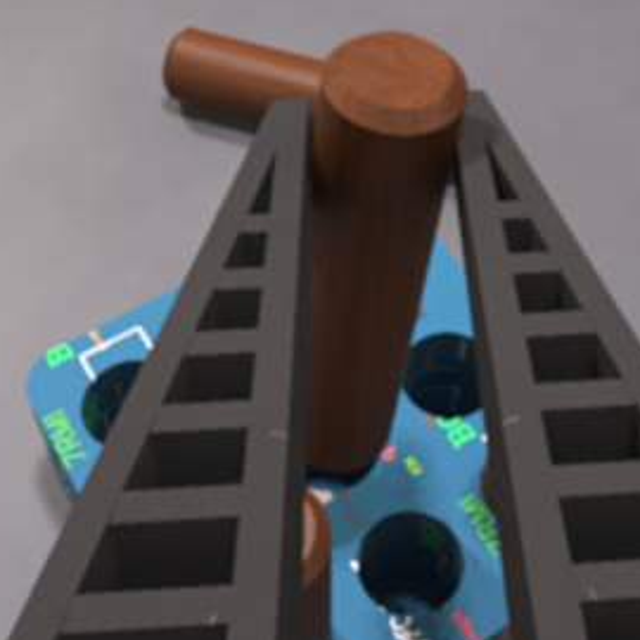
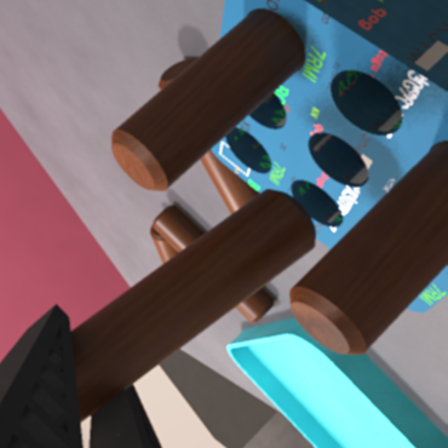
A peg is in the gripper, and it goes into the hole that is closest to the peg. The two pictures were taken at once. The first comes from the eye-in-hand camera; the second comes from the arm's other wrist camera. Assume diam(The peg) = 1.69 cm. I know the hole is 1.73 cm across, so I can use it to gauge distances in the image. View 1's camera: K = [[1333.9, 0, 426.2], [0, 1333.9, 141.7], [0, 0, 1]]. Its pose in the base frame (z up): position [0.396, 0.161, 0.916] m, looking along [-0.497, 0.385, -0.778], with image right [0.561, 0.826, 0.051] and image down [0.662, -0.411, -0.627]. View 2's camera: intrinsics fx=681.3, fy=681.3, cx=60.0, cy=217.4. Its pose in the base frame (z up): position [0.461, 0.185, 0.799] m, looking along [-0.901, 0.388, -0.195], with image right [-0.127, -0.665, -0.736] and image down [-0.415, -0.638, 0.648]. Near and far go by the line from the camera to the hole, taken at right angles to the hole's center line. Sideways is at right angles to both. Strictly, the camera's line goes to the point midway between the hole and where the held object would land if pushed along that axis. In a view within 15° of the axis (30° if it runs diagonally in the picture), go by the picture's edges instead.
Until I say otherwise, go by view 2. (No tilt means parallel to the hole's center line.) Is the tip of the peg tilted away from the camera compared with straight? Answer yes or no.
no
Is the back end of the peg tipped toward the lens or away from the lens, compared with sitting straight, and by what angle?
Away from the lens, 3°
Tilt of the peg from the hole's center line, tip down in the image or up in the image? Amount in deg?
7° down
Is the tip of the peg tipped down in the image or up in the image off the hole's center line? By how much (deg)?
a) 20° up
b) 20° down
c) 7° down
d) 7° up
c
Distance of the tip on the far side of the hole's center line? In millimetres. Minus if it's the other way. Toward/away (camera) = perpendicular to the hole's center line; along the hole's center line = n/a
-8.1
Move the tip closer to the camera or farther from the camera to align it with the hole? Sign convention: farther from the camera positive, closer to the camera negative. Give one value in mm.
8.1
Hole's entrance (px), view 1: [329, 443]
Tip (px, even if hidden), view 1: [335, 429]
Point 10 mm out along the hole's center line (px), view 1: [329, 416]
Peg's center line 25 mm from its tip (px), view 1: [352, 331]
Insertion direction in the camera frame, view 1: [-0.05, 0.63, 0.78]
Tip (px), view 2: [294, 214]
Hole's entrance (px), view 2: [337, 160]
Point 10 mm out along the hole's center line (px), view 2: [310, 186]
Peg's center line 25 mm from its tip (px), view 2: [207, 279]
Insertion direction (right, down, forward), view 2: [0.74, -0.65, 0.19]
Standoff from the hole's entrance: 21.9 mm
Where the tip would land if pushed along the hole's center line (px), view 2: [357, 153]
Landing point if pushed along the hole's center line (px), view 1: [335, 490]
